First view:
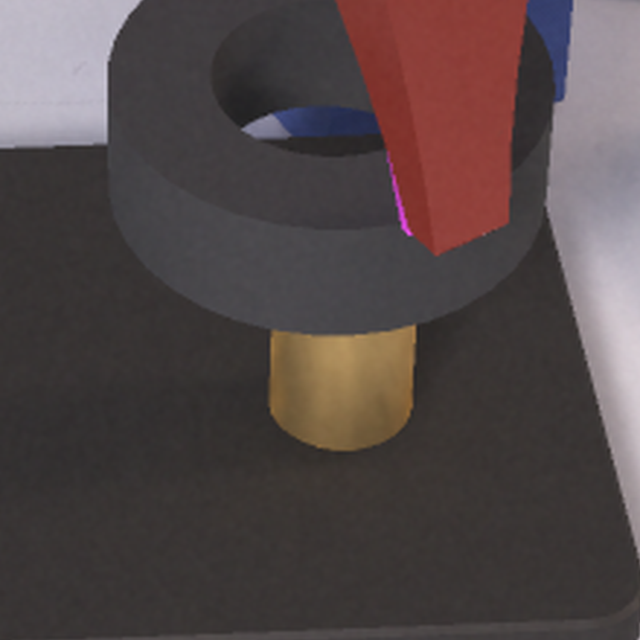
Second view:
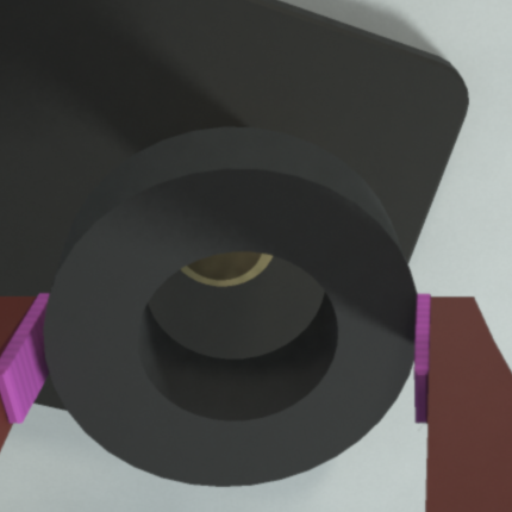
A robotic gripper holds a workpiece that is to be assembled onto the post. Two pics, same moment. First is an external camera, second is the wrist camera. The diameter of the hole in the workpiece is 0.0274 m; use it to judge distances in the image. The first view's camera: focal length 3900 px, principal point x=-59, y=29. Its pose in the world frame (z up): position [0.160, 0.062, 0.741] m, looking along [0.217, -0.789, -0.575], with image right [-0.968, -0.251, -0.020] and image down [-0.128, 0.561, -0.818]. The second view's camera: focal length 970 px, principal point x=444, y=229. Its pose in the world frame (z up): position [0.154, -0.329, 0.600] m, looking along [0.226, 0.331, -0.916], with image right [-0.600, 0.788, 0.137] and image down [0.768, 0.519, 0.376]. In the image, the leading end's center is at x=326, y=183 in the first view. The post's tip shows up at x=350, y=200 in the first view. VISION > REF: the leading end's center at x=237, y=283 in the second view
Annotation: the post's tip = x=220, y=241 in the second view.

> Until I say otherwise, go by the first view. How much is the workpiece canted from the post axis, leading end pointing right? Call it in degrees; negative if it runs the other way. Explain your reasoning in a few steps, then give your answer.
Leading end at x=326, y=183
10 mm back along its center line: x=328, y=119
If it were straight, that would be at x=329, y=114
The difference has a component of 0.8 px left
At about 8.67 px/mm, that's 0.8 / 8.67 = 0.1 mm
Its rear end leans asin(0.1 / 10) = 1° that way, so its leading end points right
=> +1
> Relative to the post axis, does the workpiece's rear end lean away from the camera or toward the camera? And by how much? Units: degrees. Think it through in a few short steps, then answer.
If it were straight, the workpiece would be seen about 53° from end-on
It's seen about 47° from end-on
Its rear end leans 53 - 47 = 6° toward the camera, so its leading end points away from the camera
=> Toward, 6°
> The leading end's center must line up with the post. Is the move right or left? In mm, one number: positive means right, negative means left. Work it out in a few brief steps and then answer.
Leading end at x=326, y=183, post at x=350, y=200
Gap along the axis ≈ 5.9 mm
Pushed straight on, it lands at x=324, y=222
Its miss has a component of 24.4 px left
Scale that way ≈ 8.46 px/mm
Offset = 24.4 / 8.46 = 2.9 mm
=> +2.9
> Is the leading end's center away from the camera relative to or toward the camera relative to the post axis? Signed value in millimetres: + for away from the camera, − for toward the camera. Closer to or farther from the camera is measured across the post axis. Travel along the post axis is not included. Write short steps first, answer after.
The first view: leading end at x=326, y=183, post at x=350, y=200
The second view: leading end at x=237, y=283, post at x=220, y=241
Let g be the gap along the axis, d the offset away from the first view's camera, and s the offset to the right in the first view
s ≈ -2.9 mm
In the first view it looks 1.9 mm out along the axis: 0.79 g + 0.61 d = 1.9
In the second view it looks 3.7 mm across the axis (right is positive): -0.97 d + 0.25 s = 3.7
Solving: g = 5.9 mm, d = -4.6 mm
=> -4.6
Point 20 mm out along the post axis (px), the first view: x=356, y=64
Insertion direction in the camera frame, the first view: [0.02, 0.82, 0.58]
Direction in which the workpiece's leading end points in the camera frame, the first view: [0.04, 0.76, 0.65]
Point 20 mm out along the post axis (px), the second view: x=209, y=297
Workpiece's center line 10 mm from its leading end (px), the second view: x=238, y=315
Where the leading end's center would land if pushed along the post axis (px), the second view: x=239, y=267
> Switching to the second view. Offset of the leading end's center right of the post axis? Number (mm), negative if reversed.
+3.6
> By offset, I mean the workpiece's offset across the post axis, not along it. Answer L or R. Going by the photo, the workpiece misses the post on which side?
R
